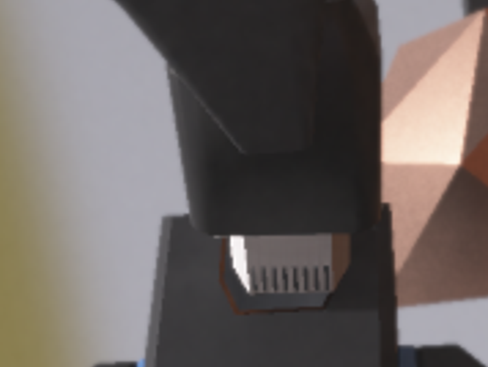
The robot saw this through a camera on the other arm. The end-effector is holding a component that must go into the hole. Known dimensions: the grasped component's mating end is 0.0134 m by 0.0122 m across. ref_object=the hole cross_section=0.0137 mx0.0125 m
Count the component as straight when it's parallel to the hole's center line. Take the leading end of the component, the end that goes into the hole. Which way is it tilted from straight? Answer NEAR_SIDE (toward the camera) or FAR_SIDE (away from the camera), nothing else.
NEAR_SIDE
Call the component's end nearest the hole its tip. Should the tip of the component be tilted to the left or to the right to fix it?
The tip should be tilted to the right.
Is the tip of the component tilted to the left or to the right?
The tip is tilted to the left.
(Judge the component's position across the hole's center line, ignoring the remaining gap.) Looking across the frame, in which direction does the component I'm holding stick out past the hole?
To the right.
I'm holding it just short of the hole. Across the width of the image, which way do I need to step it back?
To the left.
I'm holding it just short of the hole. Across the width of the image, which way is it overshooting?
To the right.
